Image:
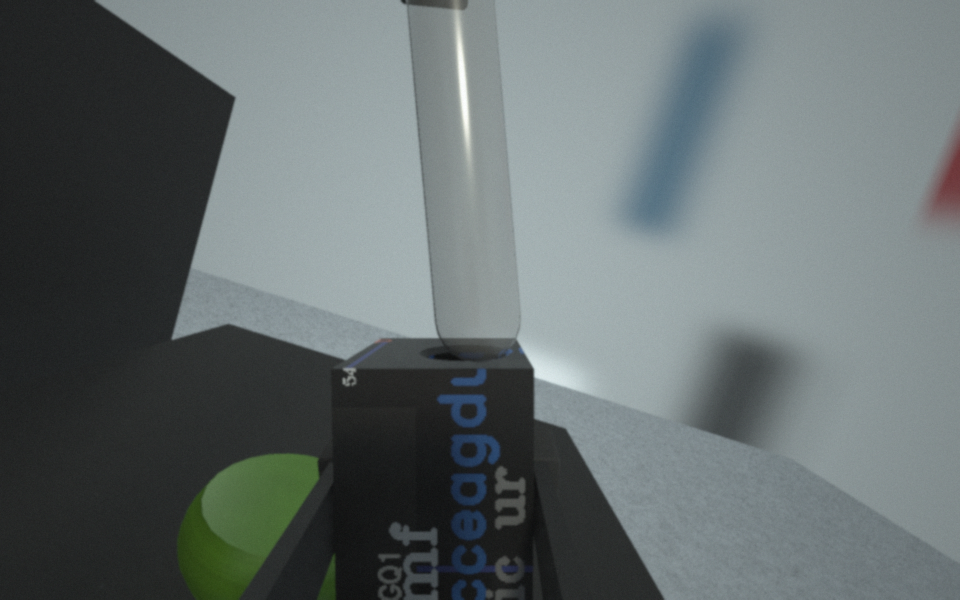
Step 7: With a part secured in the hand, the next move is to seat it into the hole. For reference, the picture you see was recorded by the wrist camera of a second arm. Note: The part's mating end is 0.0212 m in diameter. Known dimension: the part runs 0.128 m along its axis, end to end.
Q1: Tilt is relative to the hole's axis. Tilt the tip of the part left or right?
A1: Left

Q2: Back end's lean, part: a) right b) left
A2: b

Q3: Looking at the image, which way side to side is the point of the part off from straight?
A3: Right

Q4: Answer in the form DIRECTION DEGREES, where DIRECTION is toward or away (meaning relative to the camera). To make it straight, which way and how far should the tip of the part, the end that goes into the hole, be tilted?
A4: away 2

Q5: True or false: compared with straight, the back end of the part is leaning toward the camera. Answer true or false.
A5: false

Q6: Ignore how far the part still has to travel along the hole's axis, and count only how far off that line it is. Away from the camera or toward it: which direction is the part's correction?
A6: Away from the camera.

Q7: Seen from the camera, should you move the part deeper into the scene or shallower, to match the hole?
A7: Deeper

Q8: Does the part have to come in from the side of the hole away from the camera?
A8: No

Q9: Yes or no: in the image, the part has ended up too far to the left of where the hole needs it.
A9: No

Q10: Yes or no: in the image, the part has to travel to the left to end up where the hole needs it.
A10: Yes

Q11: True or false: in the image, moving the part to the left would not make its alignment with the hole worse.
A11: True
